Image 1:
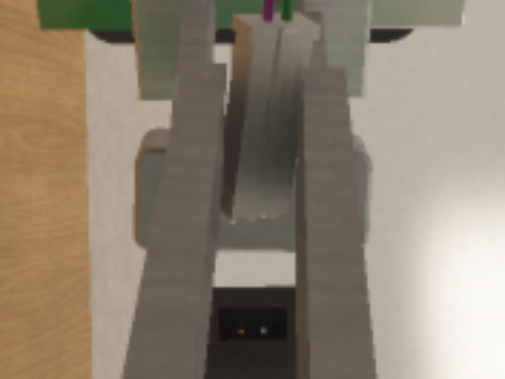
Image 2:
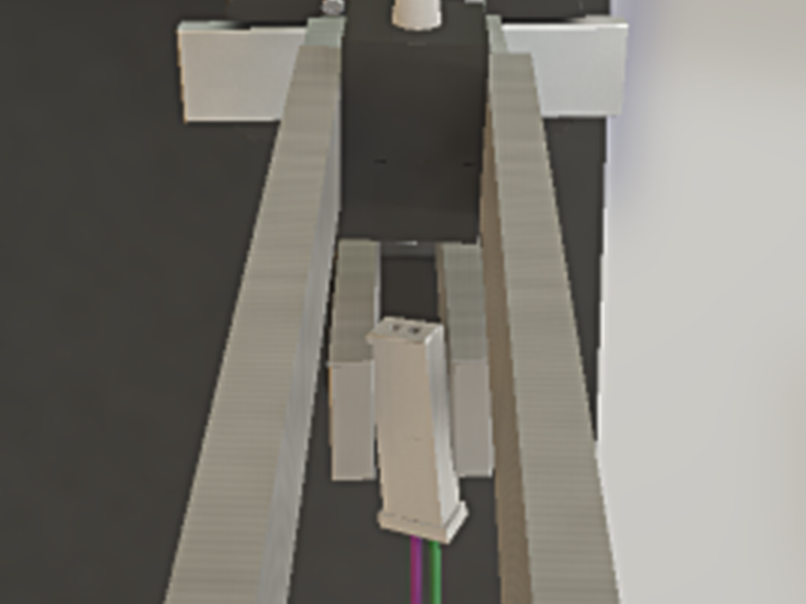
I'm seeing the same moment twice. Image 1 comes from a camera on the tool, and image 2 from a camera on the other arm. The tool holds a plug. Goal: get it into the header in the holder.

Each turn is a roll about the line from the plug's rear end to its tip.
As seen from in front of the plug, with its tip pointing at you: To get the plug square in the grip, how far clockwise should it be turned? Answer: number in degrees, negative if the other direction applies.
-28

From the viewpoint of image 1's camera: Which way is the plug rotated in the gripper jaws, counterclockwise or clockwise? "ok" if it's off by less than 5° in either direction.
counterclockwise

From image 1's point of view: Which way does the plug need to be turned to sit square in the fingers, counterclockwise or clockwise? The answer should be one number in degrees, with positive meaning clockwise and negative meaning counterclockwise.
28

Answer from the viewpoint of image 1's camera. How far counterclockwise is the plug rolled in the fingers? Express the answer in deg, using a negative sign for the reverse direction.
28

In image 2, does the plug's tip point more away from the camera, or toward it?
toward
